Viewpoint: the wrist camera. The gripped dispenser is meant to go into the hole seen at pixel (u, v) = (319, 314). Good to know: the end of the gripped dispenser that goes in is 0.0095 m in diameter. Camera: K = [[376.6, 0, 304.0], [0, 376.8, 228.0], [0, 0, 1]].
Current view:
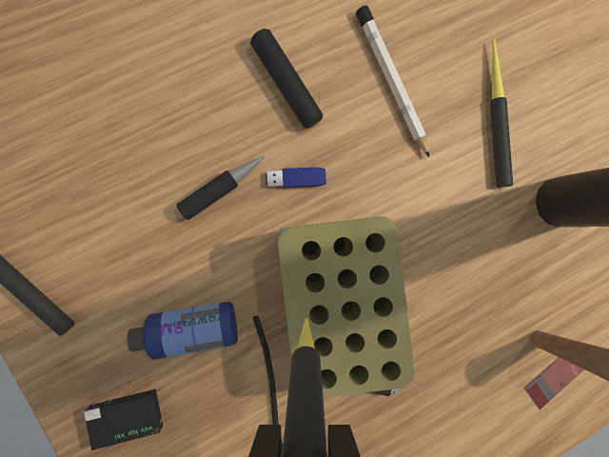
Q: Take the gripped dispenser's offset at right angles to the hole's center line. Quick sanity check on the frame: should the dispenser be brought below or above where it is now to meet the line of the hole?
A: Below
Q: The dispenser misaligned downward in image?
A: No
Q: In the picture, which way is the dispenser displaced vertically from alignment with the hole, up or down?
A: Up
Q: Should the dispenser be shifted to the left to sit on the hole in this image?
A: No
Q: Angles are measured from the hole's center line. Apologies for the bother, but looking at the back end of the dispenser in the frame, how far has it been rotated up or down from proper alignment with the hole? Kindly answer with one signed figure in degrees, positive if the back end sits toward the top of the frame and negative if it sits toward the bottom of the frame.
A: -6.2°
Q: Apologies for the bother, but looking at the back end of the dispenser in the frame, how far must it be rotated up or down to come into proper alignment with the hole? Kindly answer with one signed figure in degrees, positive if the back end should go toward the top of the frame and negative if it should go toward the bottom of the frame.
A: +6.2°
